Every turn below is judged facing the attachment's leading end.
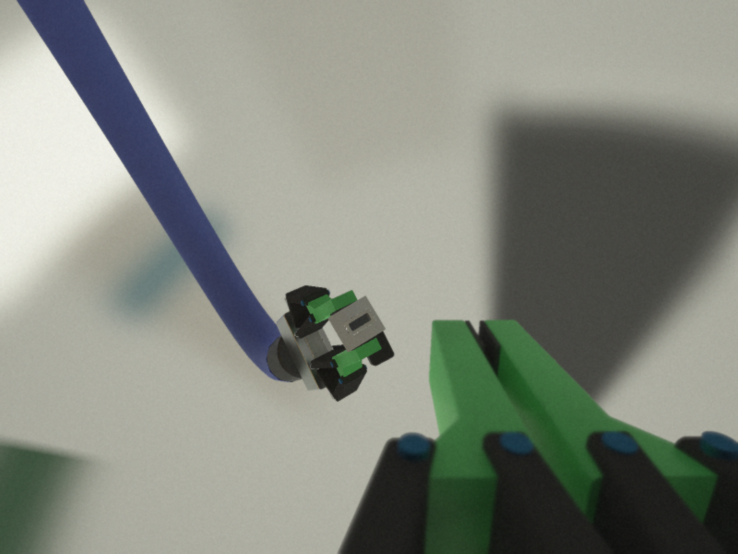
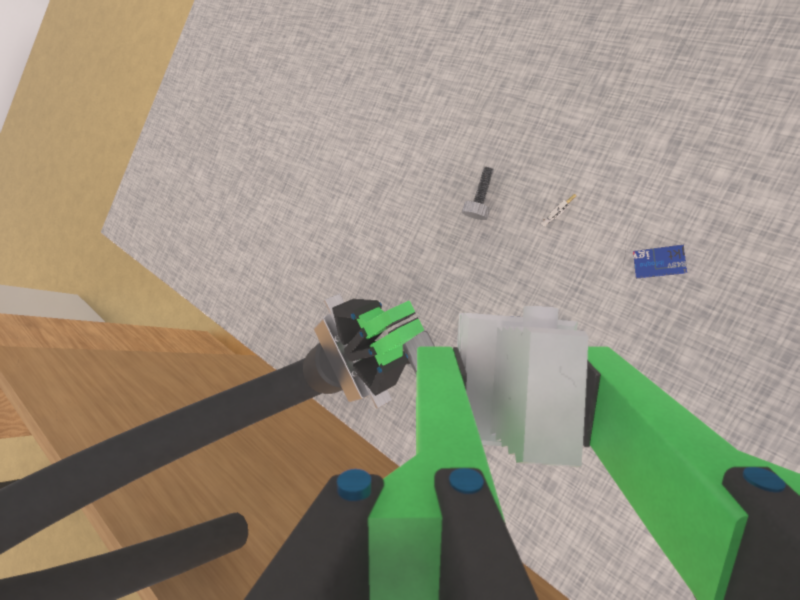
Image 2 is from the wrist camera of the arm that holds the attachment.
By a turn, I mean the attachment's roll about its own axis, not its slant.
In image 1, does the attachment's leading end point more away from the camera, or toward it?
Toward

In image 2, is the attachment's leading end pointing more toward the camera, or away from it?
Away

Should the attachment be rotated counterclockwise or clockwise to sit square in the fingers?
Clockwise

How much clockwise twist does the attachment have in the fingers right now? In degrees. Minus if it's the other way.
-4
